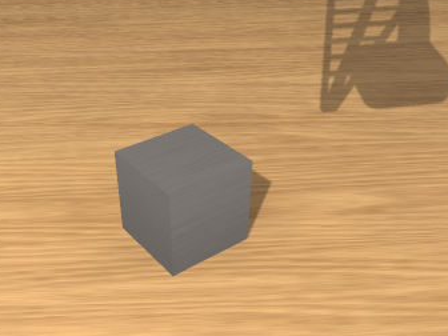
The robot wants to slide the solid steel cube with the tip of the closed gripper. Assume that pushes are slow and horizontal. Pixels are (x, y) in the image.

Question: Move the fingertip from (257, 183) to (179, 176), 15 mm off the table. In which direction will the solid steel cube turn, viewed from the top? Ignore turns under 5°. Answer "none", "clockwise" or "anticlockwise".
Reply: anticlockwise
